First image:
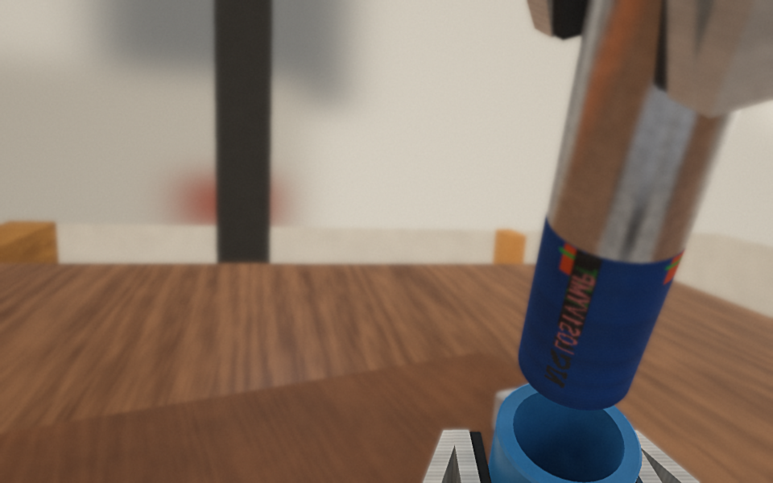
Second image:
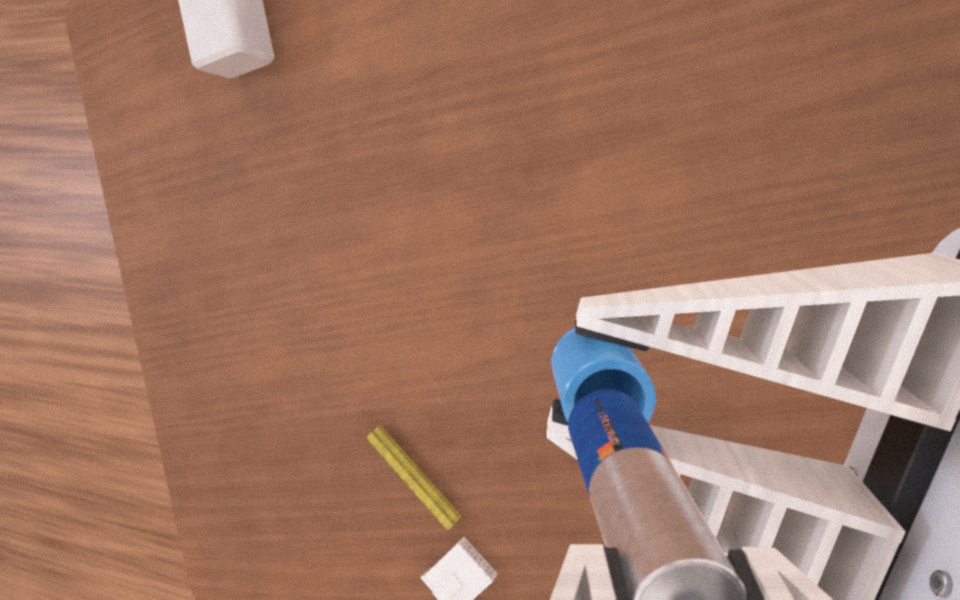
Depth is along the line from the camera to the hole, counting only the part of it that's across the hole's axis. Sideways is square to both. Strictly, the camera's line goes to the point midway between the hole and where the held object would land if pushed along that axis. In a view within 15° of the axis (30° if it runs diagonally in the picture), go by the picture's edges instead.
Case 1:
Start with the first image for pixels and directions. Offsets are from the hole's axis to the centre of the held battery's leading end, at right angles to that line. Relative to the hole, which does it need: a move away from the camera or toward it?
toward
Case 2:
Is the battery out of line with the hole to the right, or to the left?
left
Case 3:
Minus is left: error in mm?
-1.7 mm
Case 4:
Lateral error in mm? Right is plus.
-1.7 mm
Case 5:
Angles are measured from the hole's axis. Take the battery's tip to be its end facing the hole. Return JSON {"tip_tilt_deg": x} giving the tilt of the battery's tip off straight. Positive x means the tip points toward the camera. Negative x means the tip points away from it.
{"tip_tilt_deg": -2}
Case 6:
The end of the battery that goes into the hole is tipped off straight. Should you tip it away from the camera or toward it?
toward
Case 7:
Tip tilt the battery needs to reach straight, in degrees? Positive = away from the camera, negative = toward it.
-2°
